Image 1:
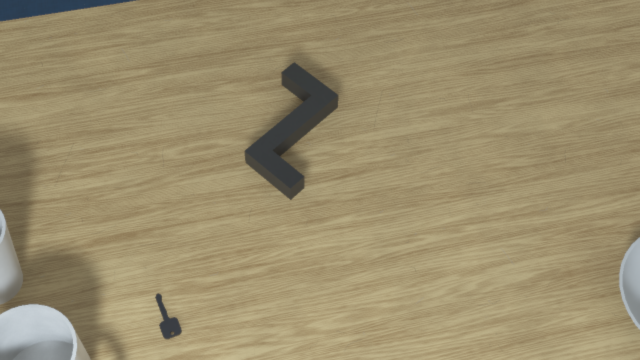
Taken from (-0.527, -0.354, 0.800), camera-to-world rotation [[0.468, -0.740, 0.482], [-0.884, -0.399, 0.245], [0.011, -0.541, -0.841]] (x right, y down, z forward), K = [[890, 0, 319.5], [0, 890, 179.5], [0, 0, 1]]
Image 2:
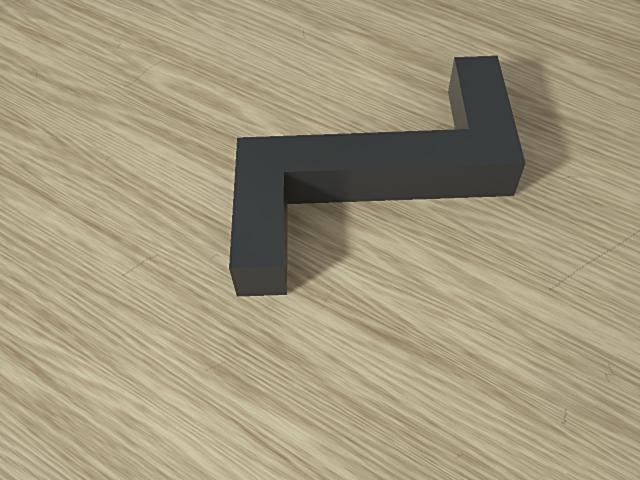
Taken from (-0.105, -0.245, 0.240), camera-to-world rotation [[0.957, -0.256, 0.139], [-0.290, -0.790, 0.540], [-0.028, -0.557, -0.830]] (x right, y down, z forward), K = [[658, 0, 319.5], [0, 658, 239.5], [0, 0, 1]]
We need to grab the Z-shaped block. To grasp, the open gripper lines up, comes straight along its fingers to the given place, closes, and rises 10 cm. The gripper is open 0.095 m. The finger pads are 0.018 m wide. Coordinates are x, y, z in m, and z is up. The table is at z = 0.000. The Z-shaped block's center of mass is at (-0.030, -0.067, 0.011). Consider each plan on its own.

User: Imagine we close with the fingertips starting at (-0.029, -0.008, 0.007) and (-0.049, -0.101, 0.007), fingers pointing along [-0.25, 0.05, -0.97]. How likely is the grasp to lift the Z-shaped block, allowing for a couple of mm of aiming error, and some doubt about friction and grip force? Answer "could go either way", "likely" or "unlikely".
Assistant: likely

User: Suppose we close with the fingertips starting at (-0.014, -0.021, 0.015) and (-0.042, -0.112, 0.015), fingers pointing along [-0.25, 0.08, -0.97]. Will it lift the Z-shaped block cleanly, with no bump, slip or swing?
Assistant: Yes

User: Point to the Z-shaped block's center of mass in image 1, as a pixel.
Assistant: (292, 128)
